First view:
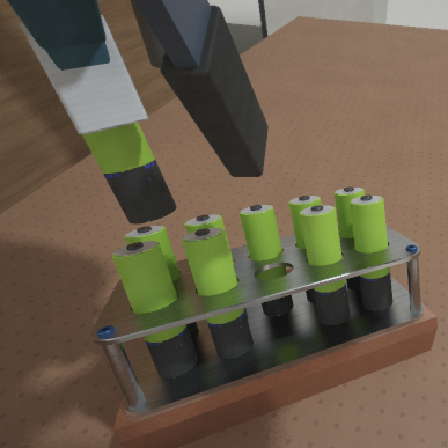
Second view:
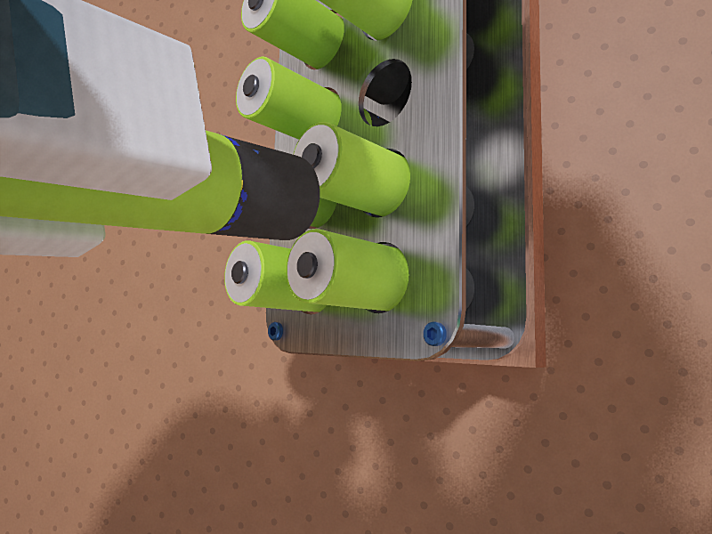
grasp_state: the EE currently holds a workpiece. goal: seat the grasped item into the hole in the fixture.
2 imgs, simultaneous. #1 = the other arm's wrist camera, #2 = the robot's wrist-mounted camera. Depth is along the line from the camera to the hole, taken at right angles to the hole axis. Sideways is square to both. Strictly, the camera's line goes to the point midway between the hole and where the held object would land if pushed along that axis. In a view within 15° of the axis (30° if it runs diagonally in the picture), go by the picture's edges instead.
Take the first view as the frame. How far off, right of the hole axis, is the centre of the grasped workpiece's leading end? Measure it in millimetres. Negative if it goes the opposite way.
-34

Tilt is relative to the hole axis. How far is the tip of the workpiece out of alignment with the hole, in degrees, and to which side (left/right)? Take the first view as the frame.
6 degrees, right

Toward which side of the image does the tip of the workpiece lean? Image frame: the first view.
Right

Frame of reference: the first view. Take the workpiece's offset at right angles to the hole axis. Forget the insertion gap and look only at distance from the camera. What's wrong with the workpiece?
Too close to the camera.

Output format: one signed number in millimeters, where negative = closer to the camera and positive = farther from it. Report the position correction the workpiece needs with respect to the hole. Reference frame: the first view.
5

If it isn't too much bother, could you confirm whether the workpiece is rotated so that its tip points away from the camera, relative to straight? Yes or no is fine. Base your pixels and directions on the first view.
Yes

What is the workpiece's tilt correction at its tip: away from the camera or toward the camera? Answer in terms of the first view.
The tip needs 5° toward the camera.
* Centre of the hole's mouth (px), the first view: (273, 270)
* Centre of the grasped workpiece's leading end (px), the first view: (153, 214)
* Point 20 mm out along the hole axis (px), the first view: (263, 223)
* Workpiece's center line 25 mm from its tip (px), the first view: (115, 137)
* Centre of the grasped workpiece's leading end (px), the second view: (289, 198)
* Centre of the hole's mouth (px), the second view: (383, 92)
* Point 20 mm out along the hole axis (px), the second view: (321, 56)
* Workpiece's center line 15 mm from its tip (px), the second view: (217, 185)
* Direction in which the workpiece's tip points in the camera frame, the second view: [0.60, 0.02, 0.80]
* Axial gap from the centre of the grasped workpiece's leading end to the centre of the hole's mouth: 32 mm
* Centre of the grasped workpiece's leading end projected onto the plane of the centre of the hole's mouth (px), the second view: (404, 231)
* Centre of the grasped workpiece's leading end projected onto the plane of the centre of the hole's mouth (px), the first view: (182, 301)

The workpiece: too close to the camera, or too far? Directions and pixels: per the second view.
Too close

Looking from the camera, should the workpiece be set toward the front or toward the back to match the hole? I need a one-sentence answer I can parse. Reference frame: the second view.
It should be set toward the back.

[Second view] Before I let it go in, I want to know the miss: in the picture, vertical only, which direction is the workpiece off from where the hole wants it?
Down

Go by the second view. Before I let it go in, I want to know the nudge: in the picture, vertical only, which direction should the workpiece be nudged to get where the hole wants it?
Up
